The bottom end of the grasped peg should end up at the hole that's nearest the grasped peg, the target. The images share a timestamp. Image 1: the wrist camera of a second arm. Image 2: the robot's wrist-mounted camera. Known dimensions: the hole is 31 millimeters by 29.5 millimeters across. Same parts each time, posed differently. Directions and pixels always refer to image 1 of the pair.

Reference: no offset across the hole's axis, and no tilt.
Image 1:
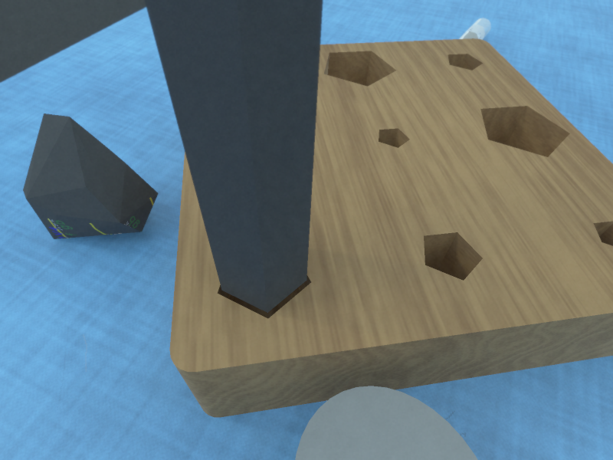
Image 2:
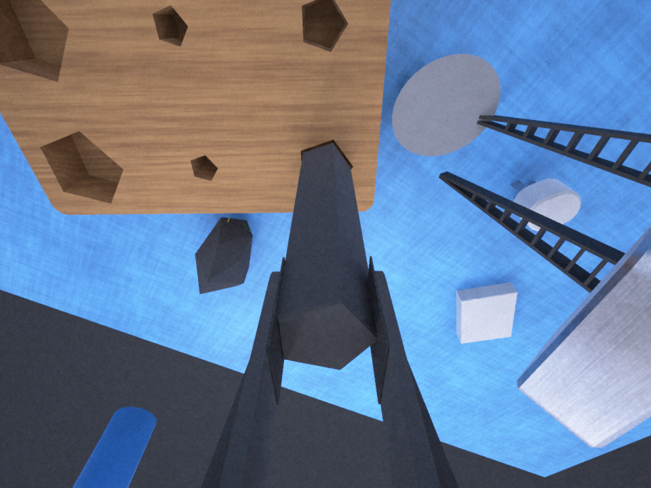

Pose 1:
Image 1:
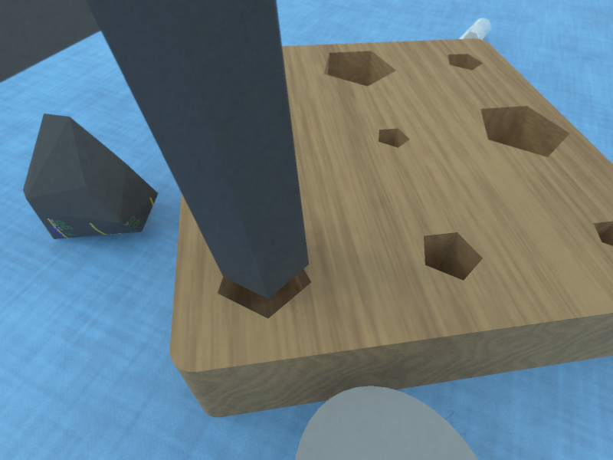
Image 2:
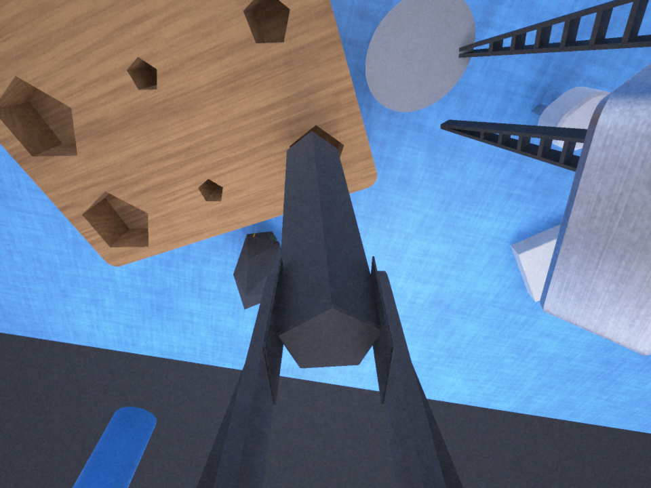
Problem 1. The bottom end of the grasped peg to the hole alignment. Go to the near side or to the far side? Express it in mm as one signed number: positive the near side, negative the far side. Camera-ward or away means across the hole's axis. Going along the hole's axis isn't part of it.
2.1
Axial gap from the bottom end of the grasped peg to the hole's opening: 5.6 mm
